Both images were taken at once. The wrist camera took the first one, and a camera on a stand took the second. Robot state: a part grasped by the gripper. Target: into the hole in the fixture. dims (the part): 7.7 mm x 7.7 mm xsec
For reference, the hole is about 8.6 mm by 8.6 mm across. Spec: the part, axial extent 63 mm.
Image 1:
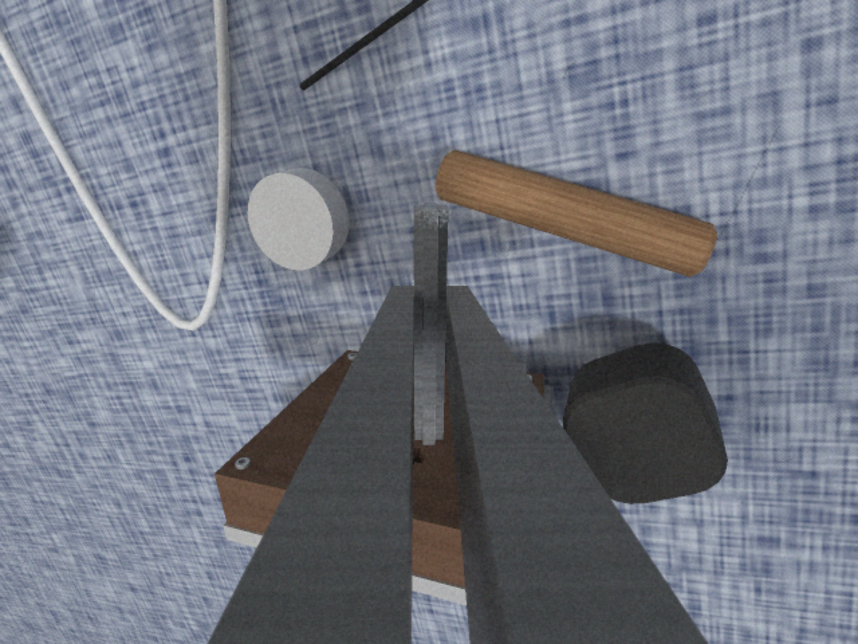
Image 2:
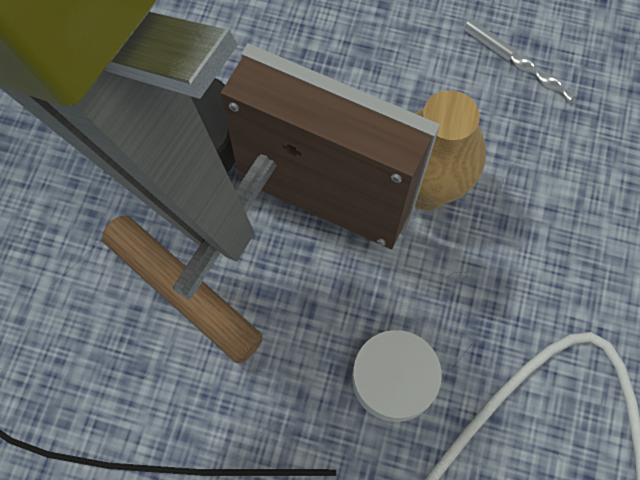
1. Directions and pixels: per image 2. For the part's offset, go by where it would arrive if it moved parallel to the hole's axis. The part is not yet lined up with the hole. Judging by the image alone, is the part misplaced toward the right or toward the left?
Toward the left

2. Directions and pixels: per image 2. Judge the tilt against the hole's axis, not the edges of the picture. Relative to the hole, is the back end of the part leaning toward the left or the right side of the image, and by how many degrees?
Toward the left side, 3.2 degrees

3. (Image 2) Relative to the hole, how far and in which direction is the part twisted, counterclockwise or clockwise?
It's twisted 20.8° counterclockwise.

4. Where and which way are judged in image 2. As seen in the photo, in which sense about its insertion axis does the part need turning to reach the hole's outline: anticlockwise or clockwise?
clockwise

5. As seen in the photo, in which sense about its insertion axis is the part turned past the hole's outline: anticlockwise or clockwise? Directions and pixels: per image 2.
anticlockwise
